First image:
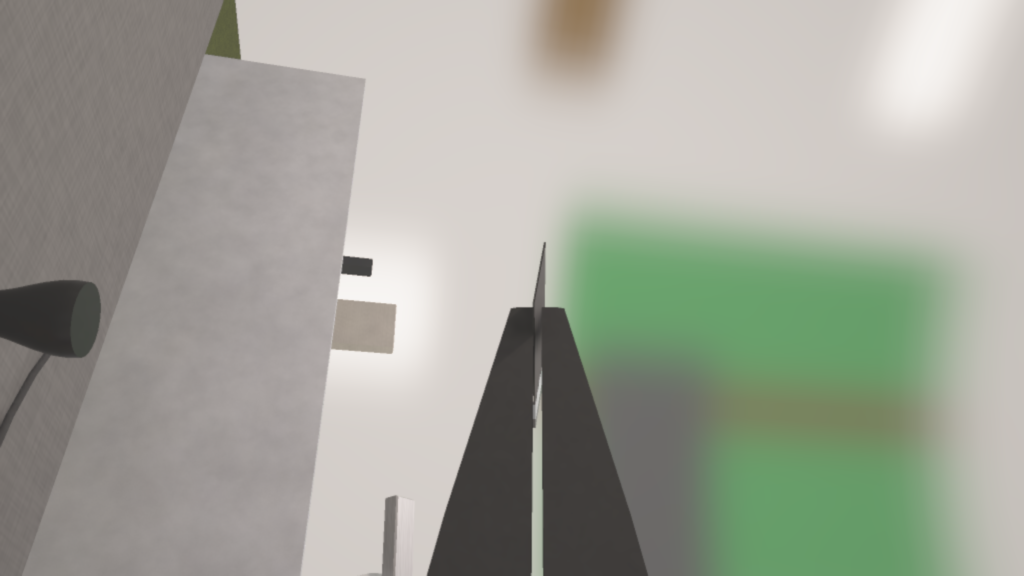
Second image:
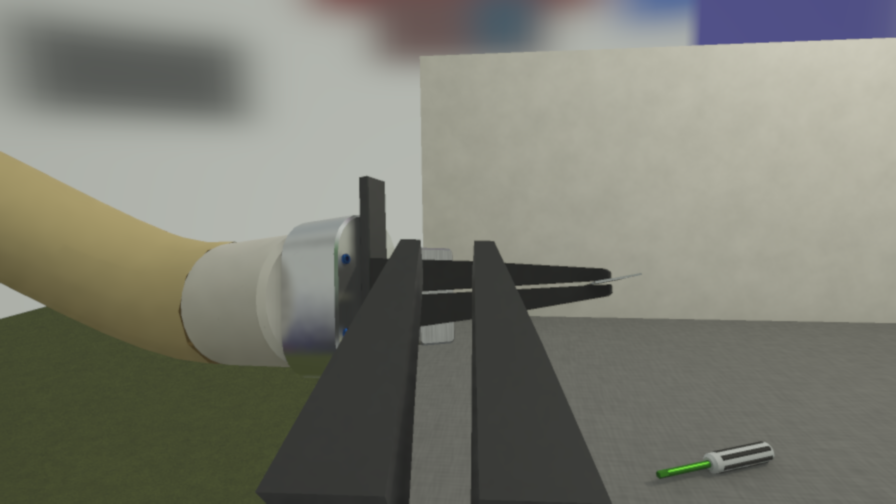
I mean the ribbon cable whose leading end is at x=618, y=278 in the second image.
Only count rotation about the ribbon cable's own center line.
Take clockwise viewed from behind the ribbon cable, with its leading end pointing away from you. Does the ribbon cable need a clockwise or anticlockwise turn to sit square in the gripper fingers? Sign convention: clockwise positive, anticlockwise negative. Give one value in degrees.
-8
